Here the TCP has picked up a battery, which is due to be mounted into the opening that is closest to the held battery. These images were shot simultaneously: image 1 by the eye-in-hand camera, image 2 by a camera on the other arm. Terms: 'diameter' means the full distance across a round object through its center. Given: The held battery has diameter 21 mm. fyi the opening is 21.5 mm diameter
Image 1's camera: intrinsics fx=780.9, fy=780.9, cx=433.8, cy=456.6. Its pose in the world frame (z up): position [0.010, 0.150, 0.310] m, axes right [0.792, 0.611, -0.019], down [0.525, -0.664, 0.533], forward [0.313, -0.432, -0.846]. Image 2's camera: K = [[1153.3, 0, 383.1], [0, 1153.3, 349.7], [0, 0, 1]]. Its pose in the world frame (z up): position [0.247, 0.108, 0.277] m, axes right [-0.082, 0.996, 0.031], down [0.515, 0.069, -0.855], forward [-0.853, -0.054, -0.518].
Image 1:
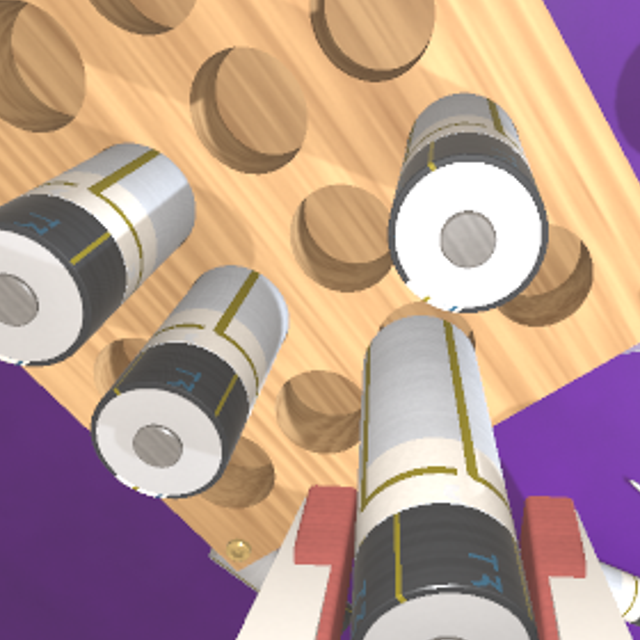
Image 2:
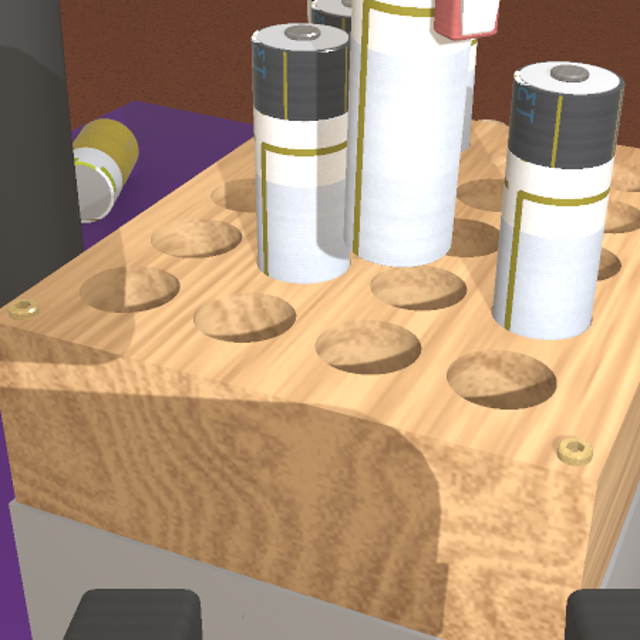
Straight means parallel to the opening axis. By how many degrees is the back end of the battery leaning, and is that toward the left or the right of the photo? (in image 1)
4°, toward the right.
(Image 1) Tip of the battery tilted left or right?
Left
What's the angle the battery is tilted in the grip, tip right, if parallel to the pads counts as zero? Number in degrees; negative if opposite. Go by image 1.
-4
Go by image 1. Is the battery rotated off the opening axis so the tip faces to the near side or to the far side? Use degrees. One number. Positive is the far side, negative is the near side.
-1
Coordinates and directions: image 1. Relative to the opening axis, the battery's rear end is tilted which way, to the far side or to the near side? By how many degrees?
Far side, 1 deg
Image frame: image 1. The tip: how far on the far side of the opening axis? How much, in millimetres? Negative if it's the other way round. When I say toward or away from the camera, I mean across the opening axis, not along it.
-6.2
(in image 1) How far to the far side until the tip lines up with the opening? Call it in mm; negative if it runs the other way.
6.2
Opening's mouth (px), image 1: (425, 349)
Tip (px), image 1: (420, 367)
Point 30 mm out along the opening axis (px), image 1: (420, 418)
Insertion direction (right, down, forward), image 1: [0.02, -0.53, 0.85]
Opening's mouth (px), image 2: (368, 346)
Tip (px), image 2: (397, 240)
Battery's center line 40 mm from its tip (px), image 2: (410, 40)
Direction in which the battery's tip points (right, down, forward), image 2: [-0.05, 0.81, 0.58]
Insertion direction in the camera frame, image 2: [-0.03, 0.85, 0.52]
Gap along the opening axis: 22.0 mm
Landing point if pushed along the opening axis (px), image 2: (393, 337)
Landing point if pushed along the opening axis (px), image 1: (423, 321)
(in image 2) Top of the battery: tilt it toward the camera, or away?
Away
